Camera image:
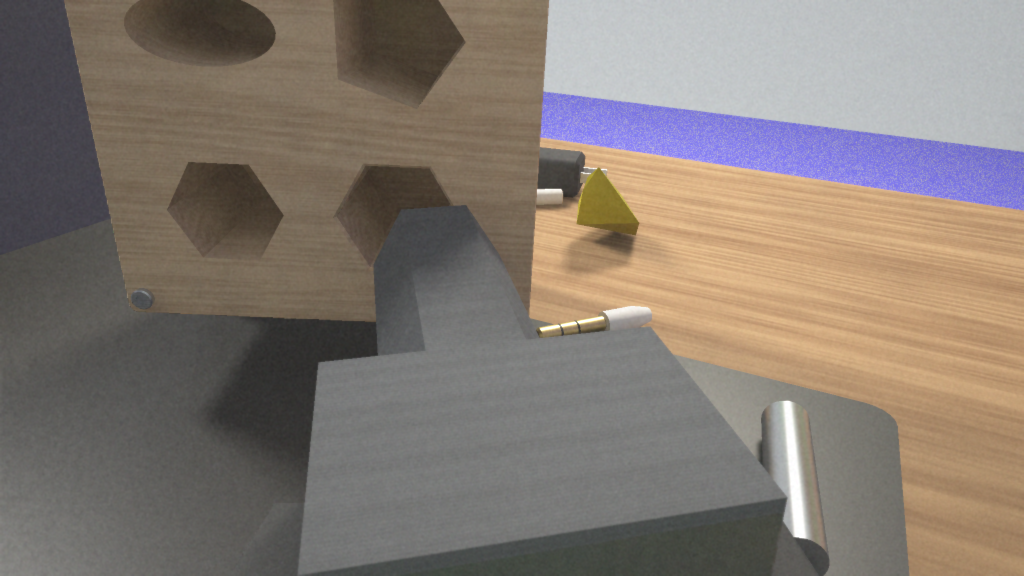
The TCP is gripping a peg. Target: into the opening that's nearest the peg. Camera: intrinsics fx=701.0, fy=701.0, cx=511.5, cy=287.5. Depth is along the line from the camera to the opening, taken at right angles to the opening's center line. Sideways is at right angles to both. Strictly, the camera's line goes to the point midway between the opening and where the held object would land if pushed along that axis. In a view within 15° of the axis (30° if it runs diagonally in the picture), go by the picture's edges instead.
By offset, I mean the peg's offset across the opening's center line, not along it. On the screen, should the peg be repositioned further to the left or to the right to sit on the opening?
It should be repositioned further to the left.

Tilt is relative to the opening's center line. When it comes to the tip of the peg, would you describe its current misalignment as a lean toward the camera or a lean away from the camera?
Away

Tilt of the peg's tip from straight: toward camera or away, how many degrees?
Away, 5°

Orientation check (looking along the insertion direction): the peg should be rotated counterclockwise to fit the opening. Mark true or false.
False

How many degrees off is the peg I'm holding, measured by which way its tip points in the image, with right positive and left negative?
-11°

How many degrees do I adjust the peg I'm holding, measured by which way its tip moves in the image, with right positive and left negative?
11°

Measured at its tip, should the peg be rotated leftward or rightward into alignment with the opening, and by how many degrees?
Rightward, 11°

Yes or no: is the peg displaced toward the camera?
No

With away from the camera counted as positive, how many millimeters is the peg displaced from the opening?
2.1 mm
